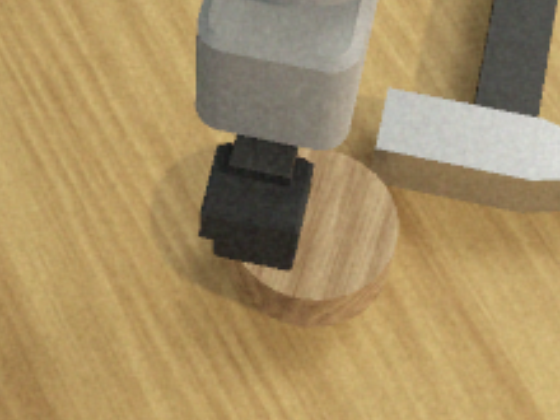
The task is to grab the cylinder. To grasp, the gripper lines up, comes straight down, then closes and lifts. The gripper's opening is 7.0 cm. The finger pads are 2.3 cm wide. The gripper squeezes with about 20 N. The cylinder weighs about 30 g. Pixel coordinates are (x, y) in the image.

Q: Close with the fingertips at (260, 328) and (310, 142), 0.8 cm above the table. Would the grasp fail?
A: No.
